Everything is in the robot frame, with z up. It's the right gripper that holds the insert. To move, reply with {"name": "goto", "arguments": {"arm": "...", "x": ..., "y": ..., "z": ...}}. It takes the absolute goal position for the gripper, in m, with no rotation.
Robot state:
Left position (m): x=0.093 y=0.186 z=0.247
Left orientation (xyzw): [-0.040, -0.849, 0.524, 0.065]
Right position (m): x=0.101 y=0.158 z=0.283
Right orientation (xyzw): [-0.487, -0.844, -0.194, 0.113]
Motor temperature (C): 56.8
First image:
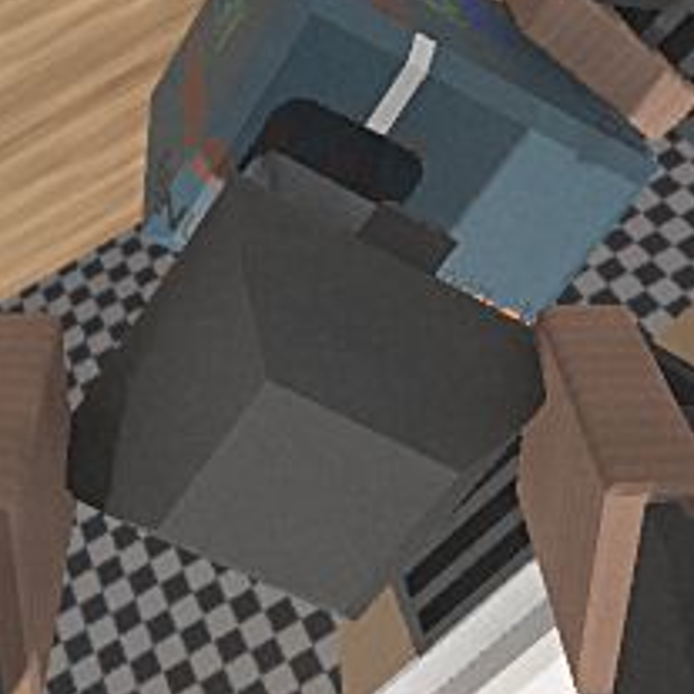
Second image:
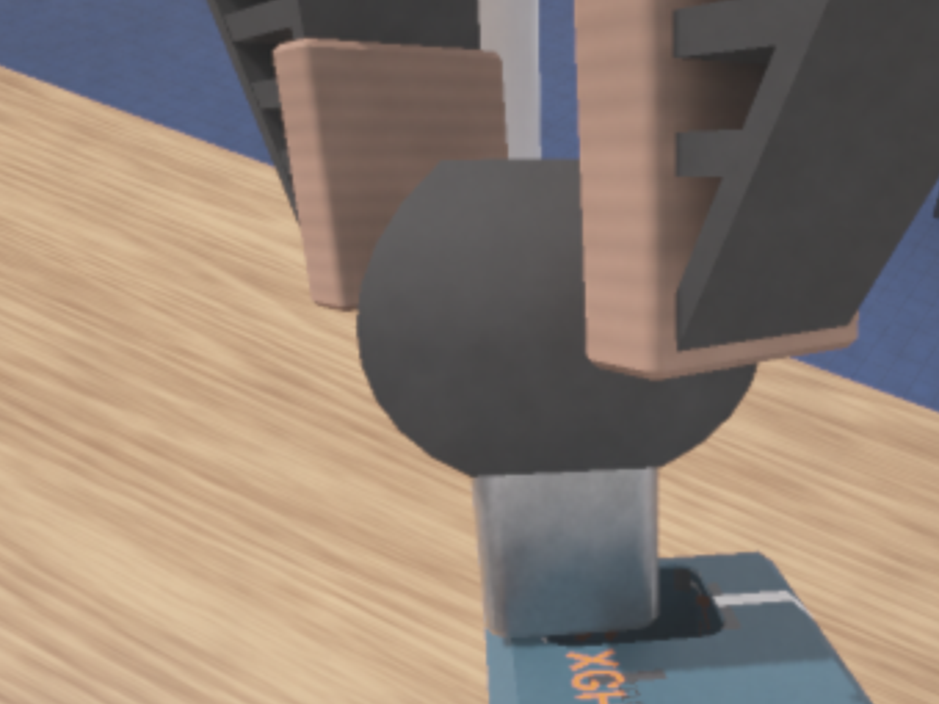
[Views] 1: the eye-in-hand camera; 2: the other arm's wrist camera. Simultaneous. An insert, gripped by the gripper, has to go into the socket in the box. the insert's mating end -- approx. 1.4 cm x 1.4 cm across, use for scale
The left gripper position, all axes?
x=0.093 y=0.186 z=0.247
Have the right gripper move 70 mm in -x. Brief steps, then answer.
Now at x=0.101 y=0.158 z=0.283
Move by x=-0.070 y=0.000 z=0.000
x: 0.101 - 0.070 = 0.031
y: 0.158 + 0.000 = 0.158
z: 0.283 + 0.000 = 0.283
=> {"name": "goto", "arguments": {"arm": "right", "x": 0.031, "y": 0.158, "z": 0.283}}
